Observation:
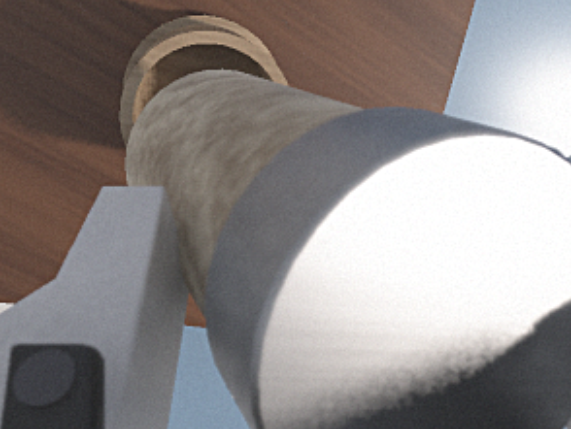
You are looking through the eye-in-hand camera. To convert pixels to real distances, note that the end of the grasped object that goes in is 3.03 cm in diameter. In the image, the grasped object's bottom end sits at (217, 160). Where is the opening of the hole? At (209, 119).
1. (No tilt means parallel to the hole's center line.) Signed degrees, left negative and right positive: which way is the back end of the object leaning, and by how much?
+13°

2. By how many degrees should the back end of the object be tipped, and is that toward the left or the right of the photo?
13°, toward the left.

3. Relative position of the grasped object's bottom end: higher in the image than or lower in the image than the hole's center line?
Lower

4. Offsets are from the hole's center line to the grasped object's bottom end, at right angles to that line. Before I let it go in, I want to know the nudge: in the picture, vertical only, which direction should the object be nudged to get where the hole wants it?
Up

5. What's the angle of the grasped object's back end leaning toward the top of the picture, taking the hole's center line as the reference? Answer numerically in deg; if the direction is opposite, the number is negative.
1

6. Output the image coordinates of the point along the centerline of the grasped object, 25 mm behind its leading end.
(266, 197)

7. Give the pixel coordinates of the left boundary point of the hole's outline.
(132, 122)

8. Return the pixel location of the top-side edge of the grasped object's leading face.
(212, 81)

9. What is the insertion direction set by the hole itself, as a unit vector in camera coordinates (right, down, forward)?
[-0.20, -0.30, 0.93]

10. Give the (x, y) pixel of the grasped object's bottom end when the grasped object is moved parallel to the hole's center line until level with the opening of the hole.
(210, 128)

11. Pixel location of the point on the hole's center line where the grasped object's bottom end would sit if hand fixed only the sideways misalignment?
(216, 149)

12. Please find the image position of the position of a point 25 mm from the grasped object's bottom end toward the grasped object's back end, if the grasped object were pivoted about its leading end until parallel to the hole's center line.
(225, 203)
